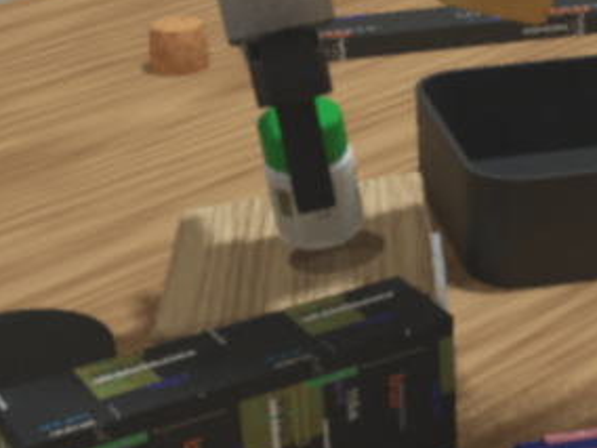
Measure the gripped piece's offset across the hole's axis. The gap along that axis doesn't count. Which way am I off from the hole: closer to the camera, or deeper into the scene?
Deeper into the scene.

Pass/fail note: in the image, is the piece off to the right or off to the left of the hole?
Off to the left

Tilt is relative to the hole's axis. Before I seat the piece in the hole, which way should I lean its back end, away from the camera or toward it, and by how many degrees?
Away from the camera, by 9 degrees.
